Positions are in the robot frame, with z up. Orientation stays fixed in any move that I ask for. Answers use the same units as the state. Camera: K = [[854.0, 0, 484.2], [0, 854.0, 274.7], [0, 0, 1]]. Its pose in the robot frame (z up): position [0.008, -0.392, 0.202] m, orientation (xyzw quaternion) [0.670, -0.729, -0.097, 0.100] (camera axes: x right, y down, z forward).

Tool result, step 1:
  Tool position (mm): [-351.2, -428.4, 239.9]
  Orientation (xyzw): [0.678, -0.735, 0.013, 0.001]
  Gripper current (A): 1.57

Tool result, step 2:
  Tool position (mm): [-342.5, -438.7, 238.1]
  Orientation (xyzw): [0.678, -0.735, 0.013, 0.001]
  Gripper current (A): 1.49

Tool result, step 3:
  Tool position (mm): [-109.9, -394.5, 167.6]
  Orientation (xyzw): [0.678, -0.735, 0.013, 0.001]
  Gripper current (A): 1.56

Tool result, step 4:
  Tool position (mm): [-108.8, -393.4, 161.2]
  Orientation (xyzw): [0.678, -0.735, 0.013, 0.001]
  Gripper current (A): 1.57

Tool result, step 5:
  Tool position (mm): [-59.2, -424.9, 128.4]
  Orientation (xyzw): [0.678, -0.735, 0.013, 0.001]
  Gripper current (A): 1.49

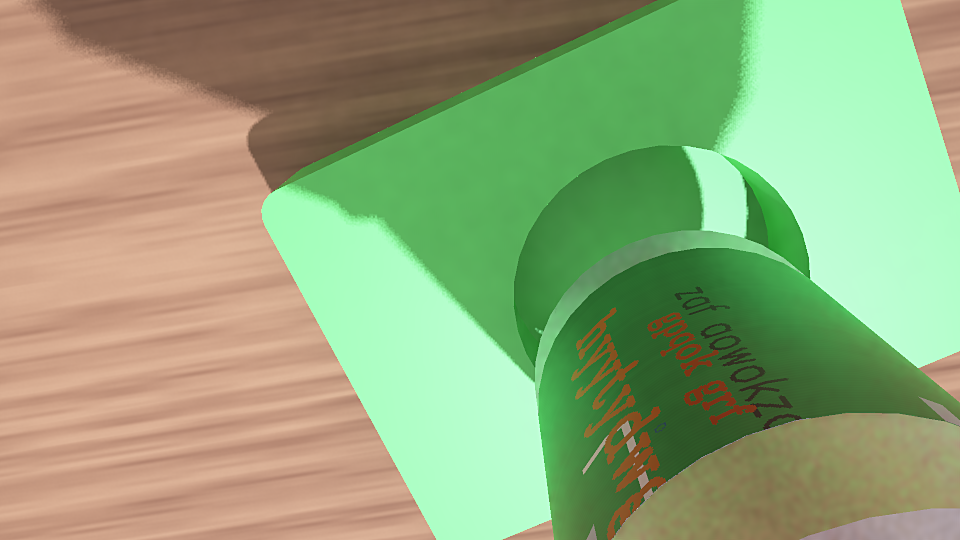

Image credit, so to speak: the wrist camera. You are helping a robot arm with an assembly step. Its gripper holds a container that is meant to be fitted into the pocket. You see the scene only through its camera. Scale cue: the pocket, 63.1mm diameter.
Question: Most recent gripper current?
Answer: 1.49 A
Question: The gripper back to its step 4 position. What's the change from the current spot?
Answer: [-49.6, 31.5, 32.8]
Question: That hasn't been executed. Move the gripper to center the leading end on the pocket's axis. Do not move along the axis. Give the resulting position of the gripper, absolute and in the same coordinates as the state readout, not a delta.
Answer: [-51.0, -426.1, 128.4]
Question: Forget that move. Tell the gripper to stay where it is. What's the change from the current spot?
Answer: [0.0, 0.0, 0.0]
